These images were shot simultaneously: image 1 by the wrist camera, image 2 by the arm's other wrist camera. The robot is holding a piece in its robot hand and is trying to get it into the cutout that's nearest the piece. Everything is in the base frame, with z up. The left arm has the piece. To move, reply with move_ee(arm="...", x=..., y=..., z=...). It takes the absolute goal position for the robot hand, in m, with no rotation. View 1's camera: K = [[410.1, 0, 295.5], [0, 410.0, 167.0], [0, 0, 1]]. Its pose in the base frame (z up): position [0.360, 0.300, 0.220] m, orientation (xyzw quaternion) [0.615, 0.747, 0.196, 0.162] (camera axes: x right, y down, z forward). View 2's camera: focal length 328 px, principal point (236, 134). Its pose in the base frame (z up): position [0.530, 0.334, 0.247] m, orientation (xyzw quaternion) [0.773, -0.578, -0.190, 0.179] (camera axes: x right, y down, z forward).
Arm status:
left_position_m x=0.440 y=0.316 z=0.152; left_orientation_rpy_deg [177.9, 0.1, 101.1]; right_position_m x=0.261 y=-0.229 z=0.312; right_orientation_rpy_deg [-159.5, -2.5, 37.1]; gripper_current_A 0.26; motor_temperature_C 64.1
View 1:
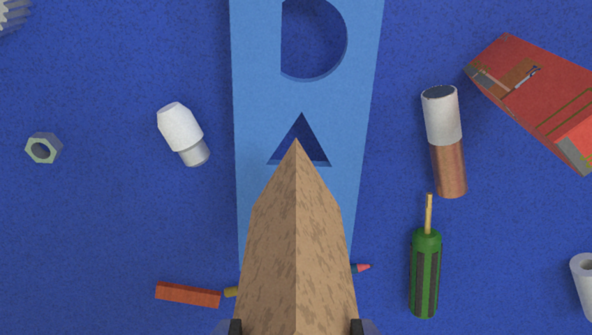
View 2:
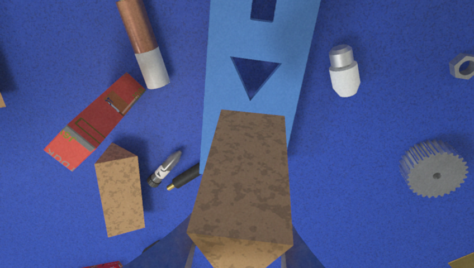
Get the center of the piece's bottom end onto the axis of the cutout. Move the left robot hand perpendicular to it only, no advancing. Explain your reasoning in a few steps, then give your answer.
Now at x=0.440 y=0.316 z=0.152
Move by x=0.011 y=0.004 z=0.000
x: 0.440 + 0.011 = 0.451
y: 0.316 + 0.004 = 0.320
z: 0.152 + 0.000 = 0.152
Answer: move_ee(arm="left", x=0.451, y=0.320, z=0.152)

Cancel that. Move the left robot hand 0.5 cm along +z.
move_ee(arm="left", x=0.440, y=0.316, z=0.157)
